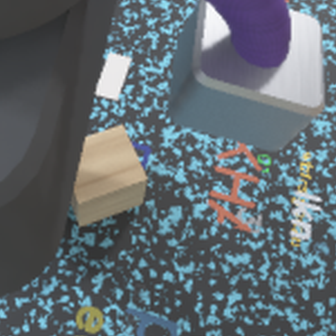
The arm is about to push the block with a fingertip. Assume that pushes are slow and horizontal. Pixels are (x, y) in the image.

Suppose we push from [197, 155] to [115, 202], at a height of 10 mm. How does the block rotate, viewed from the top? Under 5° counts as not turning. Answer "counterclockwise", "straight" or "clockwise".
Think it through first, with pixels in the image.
In the image, it goes mostly left.
The center of mass is at [101, 176]. Projected to the push's height, it's at [101, 181].
The push's line passes below the center of mass.
Pushing left, below the center of mass, turns it clockwise.
Answer: clockwise
